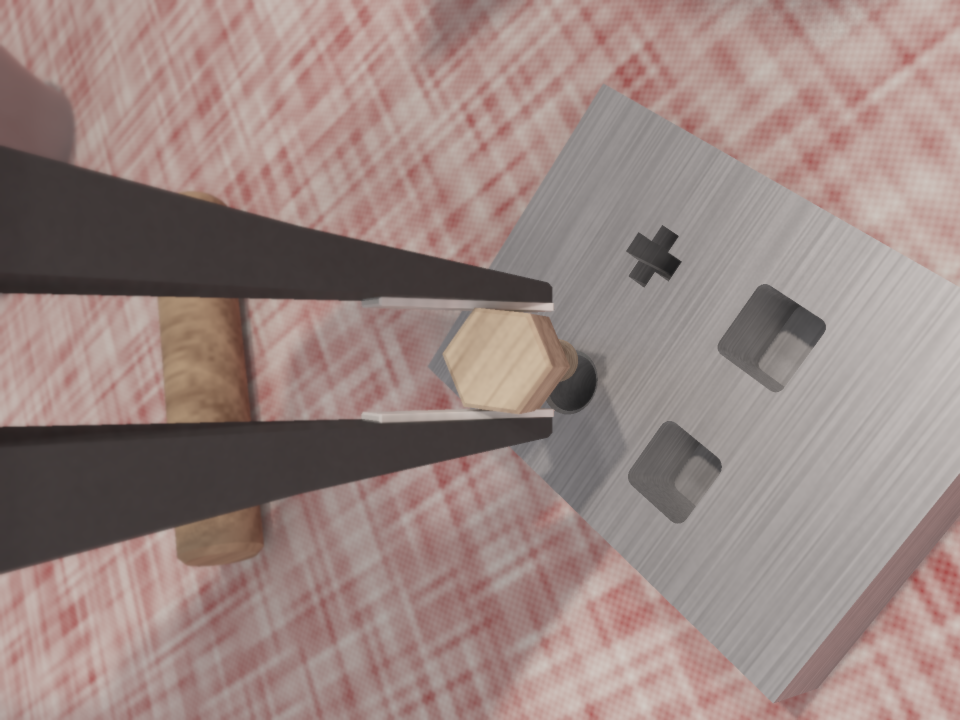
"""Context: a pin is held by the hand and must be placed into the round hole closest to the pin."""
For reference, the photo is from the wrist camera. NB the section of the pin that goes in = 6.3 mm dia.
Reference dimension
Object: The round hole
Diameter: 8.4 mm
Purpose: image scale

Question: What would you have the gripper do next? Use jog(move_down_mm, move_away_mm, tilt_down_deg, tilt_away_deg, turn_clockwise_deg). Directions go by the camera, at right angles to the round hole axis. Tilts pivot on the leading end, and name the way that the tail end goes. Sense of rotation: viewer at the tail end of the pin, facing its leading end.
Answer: jog(2.6, -2.2, -4, 21, 0)
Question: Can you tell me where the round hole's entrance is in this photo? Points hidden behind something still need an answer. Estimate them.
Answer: (569, 382)
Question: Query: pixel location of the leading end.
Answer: (557, 360)
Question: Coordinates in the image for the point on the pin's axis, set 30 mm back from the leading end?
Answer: (497, 360)
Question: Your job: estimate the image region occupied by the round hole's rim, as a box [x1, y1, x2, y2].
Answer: [545, 353, 594, 410]
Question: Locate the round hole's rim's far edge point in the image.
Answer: (546, 375)
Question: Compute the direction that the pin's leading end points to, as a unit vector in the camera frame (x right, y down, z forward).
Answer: [0.31, 0.00, 0.95]
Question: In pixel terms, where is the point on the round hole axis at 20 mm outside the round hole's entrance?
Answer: (487, 360)
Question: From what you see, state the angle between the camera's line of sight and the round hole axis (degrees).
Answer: 33°
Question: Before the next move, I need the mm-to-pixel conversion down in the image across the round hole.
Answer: 6.8
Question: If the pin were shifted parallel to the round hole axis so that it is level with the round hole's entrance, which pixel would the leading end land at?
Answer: (561, 361)
